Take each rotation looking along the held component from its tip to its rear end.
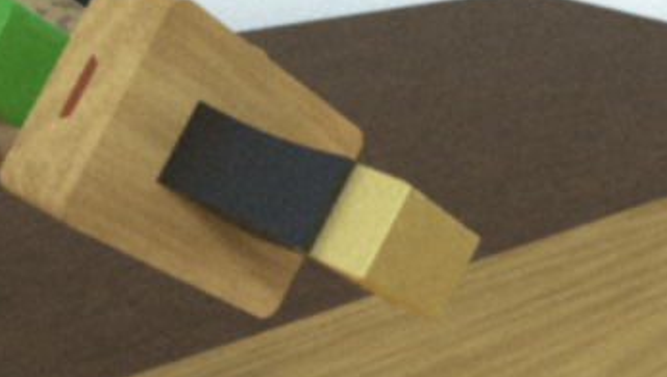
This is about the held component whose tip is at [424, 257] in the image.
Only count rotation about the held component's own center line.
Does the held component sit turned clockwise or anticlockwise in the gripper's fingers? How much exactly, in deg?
Clockwise, 17 degrees
